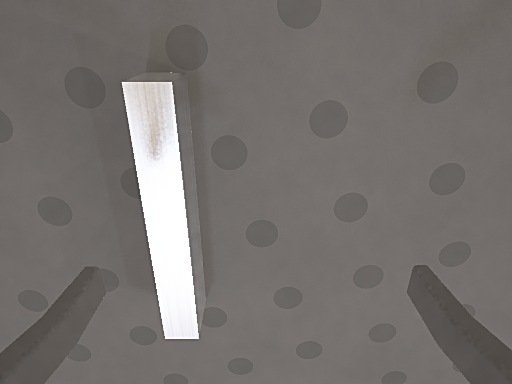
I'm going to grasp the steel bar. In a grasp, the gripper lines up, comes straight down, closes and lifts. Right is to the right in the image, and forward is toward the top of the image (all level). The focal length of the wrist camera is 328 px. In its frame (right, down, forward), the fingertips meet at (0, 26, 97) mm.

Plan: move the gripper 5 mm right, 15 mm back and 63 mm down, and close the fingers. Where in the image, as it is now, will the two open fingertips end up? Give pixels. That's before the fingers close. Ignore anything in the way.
(172, 216) and (359, 216)

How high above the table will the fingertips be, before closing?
8 mm

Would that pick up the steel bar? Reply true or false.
false

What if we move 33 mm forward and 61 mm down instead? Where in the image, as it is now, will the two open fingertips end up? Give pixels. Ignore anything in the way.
(147, 119) and (364, 118)

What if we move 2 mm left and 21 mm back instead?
(109, 332) and (389, 331)

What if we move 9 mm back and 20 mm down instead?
(130, 263) and (381, 262)

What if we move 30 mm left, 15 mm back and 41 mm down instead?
(80, 243) and (293, 243)

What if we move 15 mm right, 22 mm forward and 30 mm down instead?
(169, 173) and (430, 172)

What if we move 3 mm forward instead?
(100, 272) and (411, 271)
